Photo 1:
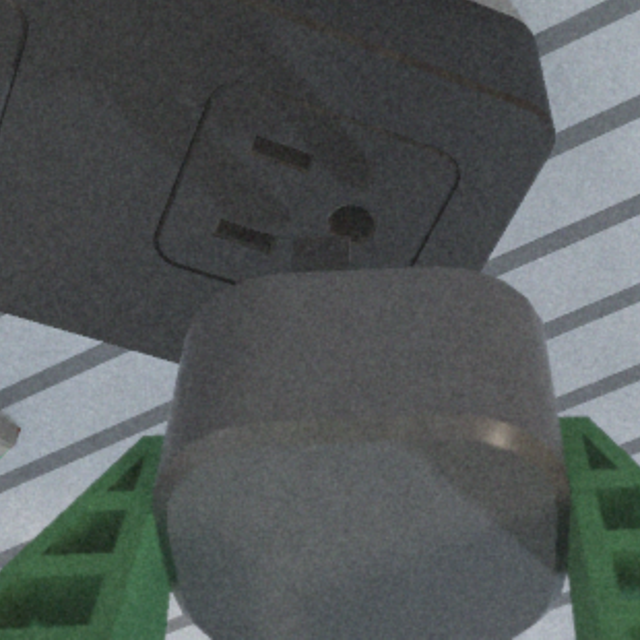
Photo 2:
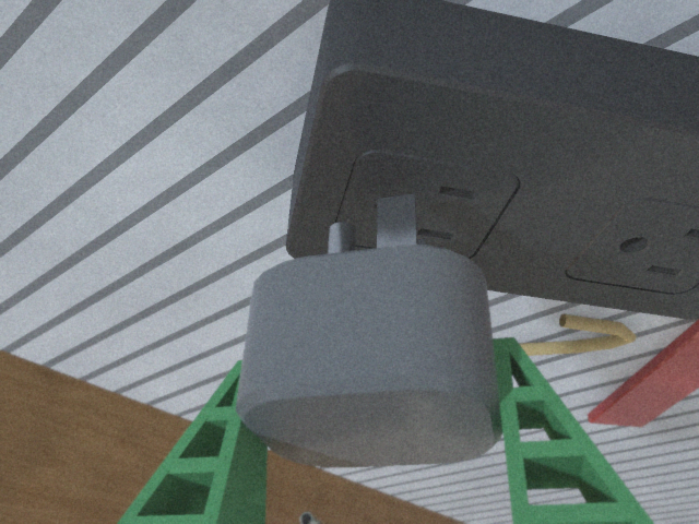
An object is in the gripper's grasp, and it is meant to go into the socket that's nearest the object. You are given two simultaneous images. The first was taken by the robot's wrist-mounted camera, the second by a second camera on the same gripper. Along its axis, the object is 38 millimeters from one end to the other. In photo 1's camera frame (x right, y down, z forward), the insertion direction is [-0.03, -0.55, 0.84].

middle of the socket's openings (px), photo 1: x=304, y=210
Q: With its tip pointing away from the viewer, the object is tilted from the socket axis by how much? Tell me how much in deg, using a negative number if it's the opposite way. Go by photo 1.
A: 0
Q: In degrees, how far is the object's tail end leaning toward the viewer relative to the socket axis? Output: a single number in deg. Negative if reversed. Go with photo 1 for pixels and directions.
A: 0
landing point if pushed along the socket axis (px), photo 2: x=374, y=196
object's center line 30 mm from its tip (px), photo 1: x=367, y=483
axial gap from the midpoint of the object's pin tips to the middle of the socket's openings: 6.4 mm
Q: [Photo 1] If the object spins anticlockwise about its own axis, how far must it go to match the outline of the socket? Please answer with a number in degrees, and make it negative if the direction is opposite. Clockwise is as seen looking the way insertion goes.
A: -26
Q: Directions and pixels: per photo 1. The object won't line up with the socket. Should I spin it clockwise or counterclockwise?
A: Spin it 26° clockwise.
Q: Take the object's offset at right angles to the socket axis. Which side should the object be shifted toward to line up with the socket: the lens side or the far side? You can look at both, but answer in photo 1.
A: the lens side
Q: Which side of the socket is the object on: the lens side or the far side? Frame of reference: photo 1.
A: the far side
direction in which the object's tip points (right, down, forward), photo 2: [0.03, -0.82, 0.57]
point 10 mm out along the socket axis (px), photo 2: x=422, y=254
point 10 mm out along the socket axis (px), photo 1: x=299, y=263
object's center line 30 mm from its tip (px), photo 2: x=372, y=380
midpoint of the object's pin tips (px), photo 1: x=371, y=281
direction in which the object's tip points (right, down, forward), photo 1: [-0.03, -0.55, 0.84]
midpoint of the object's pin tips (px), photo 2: x=374, y=224
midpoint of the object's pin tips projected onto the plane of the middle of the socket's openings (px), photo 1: x=372, y=247
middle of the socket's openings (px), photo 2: x=420, y=211
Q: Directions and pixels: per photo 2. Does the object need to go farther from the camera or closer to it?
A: Farther from the camera, by 4.6 mm.
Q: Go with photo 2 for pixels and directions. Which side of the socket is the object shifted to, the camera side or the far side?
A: The camera side, 4.6 mm.
